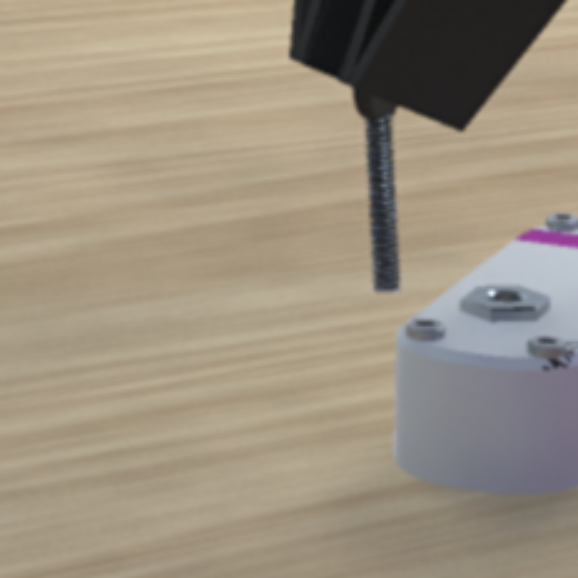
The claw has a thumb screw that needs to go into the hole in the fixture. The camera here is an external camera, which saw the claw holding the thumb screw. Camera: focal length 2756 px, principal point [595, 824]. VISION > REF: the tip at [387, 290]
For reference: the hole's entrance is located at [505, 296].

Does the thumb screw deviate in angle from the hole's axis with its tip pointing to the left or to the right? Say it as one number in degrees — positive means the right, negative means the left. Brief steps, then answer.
Tip at [387, 290]
20 mm back along its center line: [379, 135]
If it were straight, that would be at [389, 138]
The difference has a component of 11.2 px to the left
At about 7.78 px/mm, that's 11.2 / 7.78 = 1.4 mm
Its tail end leans asin(1.4 / 20) = 4° that way, so its tip points to the right
=> 4

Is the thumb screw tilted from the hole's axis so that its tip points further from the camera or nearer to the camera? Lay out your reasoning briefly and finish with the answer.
If it were straight, the thumb screw would be seen about 74° from end-on
It's seen about 81° from end-on
Its tail end leans 81 - 74 = 7° further from the camera, so its tip points nearer to the camera
=> nearer

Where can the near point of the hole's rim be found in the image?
[505, 301]

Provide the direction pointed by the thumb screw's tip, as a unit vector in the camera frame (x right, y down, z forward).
[0.03, 0.94, 0.34]

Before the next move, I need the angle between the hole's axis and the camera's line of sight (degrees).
74 deg

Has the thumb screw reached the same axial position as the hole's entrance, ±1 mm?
yes

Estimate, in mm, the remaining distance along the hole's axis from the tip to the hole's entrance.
0.4 mm

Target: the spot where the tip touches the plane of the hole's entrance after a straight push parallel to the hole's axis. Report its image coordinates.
[387, 293]
